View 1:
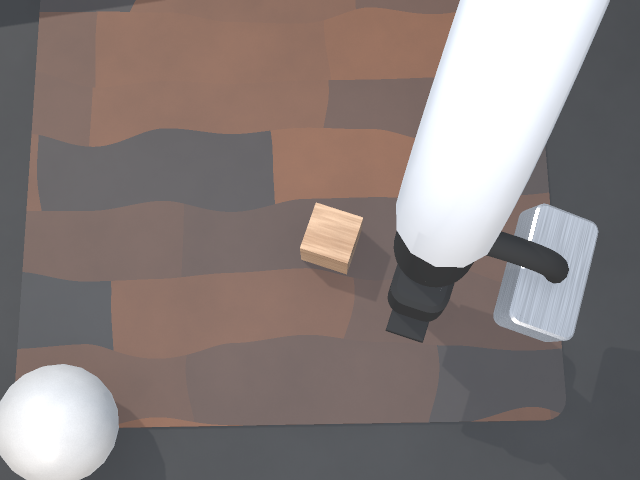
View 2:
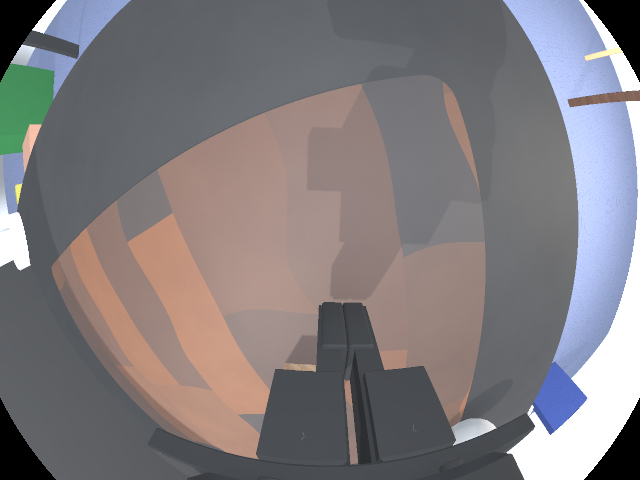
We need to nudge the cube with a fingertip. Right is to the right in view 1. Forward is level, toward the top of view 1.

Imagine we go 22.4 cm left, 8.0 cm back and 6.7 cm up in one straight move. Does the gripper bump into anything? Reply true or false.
false
